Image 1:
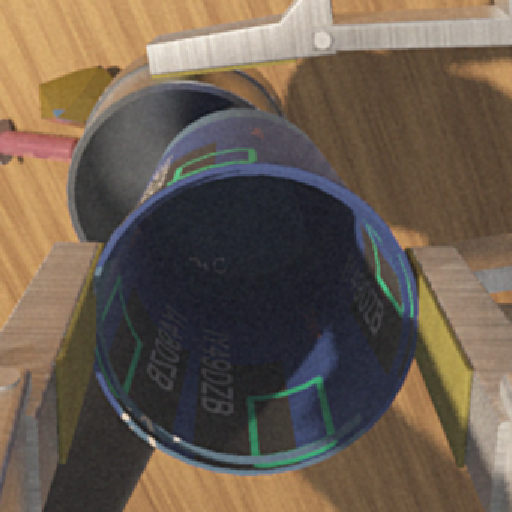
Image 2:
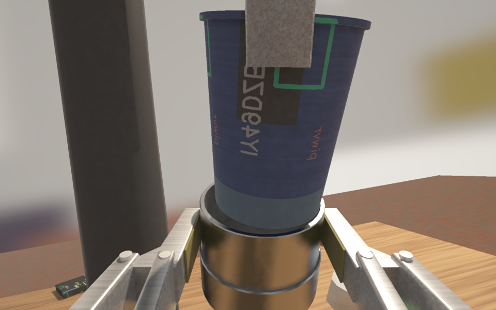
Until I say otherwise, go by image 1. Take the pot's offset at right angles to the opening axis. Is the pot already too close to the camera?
Yes

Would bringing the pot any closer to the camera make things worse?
Yes

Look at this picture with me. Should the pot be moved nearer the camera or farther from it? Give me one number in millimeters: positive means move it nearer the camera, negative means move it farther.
-4.5 mm

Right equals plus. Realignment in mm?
-16.0 mm

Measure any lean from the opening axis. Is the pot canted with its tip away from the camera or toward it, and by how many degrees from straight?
Tip away from the camera, 2.0°

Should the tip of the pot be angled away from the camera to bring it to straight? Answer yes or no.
no

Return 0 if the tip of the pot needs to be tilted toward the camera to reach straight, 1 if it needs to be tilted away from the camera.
0
